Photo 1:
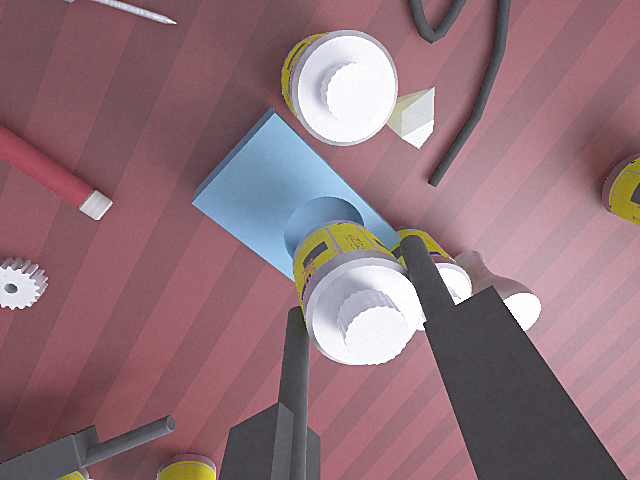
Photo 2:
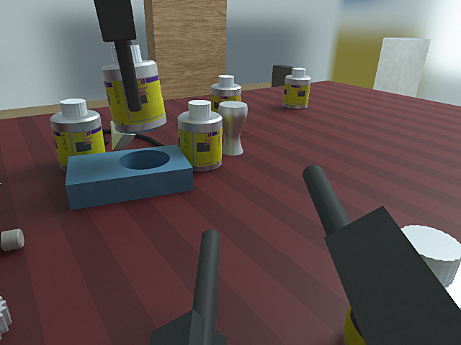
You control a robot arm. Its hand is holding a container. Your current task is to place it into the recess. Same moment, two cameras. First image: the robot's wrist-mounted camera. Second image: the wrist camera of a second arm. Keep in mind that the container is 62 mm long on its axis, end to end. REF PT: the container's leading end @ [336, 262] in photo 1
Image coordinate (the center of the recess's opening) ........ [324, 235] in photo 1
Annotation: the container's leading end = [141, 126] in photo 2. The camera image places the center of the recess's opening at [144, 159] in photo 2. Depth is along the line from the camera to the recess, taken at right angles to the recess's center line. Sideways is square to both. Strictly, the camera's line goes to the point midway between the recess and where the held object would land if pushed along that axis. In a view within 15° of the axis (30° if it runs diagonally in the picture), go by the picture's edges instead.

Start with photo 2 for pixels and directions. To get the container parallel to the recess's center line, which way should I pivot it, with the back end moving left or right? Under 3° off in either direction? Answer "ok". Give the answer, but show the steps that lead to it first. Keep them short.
Leading end at [141, 126]
10 mm back along its center line: [139, 114]
If it were straight, that would be at [140, 114]
The difference has a component of 1.4 px left
At about 1.29 px/mm, that's 1.4 / 1.29 = 1.1 mm
Its back end leans asin(1.1 / 10) = 6° that way, so its leading end points right
Final answer: right
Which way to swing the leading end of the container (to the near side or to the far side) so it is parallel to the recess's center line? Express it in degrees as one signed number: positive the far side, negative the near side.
4
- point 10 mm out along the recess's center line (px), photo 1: [328, 243]
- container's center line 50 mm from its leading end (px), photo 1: [367, 316]
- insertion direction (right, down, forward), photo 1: [-0.18, -0.43, 0.88]
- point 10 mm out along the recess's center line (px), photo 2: [143, 148]
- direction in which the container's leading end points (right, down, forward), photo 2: [0.10, 0.91, 0.39]
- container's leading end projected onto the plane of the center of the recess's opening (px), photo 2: [144, 159]
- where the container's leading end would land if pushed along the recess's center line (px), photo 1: [324, 235]
